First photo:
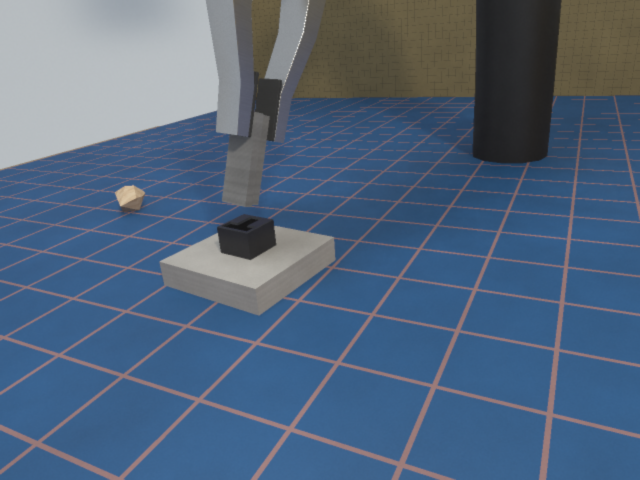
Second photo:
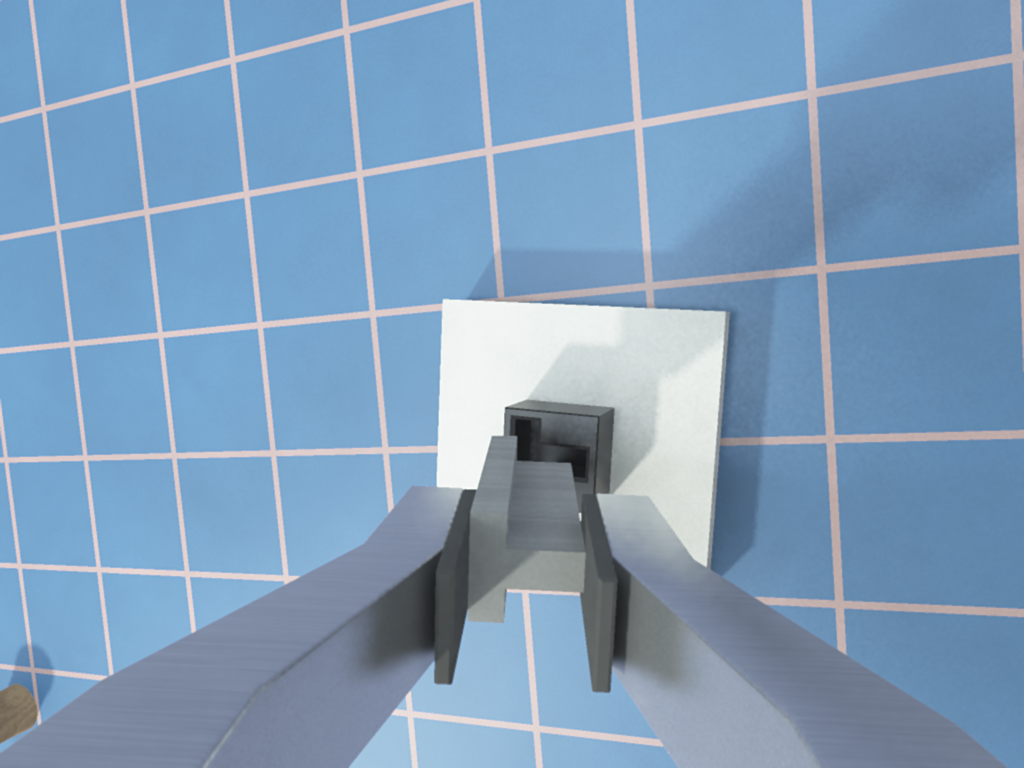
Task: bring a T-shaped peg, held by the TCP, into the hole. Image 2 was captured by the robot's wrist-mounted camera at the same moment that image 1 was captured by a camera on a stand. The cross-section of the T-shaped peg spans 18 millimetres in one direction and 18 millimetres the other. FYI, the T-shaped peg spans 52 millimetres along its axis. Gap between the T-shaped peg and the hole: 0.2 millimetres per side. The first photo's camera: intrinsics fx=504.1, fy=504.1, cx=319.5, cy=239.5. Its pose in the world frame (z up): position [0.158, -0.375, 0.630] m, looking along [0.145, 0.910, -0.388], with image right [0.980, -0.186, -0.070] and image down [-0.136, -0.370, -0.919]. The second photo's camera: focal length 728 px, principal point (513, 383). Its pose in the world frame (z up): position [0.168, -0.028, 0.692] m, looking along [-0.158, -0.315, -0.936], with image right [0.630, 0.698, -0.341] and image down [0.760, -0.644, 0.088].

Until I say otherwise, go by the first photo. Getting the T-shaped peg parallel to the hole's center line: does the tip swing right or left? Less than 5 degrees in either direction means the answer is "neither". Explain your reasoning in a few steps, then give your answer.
Tip at (243, 204)
50 mm back along its center line: (254, 117)
If it were straight, that would be at (232, 117)
The difference has a component of 22.9 px right
At about 1.81 px/mm, that's 22.9 / 1.81 = 12.7 mm
Its rear end leans asin(12.7 / 50) = 15° that way, so its tip points left
=> right
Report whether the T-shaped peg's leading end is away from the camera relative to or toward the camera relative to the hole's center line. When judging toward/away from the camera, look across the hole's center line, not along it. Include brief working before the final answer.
The first photo: tip at (243, 204), hole at (245, 222)
The second photo: tip at (530, 475), hole at (548, 460)
Let g be the gap along the axis, d the offset away from the first photo's camera, and s the offset to the right in the first photo
s ≈ 0.6 mm
In the first photo it looks 11.0 mm out along the axis: 0.94 g + 0.34 d = 11.0
In the second photo it looks 5.3 mm out along the axis: 0.35 g - 0.93 d - 0.12 s = 5.3
Solving: g = 12.1 mm, d = -1.2 mm
=> toward
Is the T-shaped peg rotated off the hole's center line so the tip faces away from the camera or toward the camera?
toward
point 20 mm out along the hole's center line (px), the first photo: (240, 190)
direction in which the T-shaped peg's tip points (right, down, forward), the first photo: [-0.15, 0.98, 0.16]
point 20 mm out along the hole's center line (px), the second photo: (520, 477)
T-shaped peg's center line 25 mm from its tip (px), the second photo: (528, 512)
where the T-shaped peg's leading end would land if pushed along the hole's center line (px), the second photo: (546, 465)
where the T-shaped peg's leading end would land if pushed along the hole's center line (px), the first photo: (246, 223)
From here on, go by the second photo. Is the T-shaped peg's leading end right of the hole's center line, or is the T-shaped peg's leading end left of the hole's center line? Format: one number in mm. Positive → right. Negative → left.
-0.5
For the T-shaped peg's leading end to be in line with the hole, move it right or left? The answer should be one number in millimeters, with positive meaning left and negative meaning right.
-0.5
